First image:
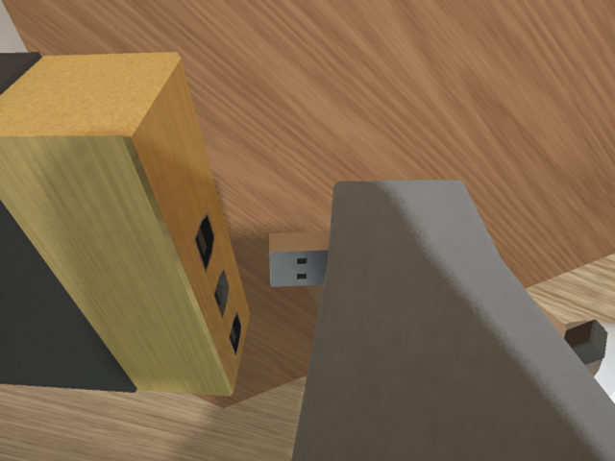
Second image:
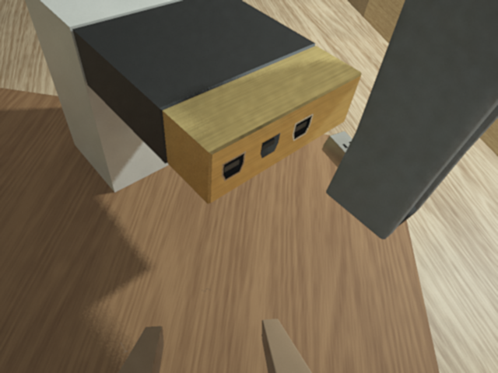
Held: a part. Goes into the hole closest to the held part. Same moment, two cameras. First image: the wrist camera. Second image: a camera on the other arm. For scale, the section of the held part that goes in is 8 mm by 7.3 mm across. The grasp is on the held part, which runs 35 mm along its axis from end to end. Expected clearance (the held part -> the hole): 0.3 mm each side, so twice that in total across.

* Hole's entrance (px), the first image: (205,240)
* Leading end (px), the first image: (269,257)
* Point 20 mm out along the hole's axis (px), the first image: (308,242)
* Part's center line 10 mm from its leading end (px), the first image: (323,255)
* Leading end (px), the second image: (331,140)
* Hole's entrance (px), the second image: (301,128)
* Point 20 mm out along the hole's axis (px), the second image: (344,159)
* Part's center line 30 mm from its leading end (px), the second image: (393,207)
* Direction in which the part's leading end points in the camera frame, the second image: [-0.57, -0.75, 0.35]
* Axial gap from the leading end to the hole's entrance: 13.1 mm
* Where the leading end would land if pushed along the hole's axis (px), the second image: (303,120)
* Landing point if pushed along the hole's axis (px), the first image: (200,255)

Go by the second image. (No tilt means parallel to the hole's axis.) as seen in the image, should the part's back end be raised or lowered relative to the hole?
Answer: it should be raised.

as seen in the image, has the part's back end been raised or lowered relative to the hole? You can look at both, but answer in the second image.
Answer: it's been lowered.

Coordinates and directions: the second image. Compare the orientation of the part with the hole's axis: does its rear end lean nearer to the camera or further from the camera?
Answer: Further

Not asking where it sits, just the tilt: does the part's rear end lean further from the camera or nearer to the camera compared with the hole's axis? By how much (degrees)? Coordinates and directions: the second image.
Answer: Further, 2°

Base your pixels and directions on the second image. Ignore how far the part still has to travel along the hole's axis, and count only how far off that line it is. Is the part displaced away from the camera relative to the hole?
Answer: No

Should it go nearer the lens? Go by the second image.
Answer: No

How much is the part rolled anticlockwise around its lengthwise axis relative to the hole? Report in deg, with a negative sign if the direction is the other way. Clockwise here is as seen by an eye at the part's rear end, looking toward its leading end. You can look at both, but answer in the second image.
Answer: -10

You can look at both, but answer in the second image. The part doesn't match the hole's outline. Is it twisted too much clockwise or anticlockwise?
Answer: clockwise

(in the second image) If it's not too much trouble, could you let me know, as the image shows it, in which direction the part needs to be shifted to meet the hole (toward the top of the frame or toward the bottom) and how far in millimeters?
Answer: Toward the bottom of the frame, 2.6 mm

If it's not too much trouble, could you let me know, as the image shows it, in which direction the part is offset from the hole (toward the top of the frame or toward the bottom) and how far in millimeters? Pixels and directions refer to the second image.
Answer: Toward the top of the frame, 2.6 mm
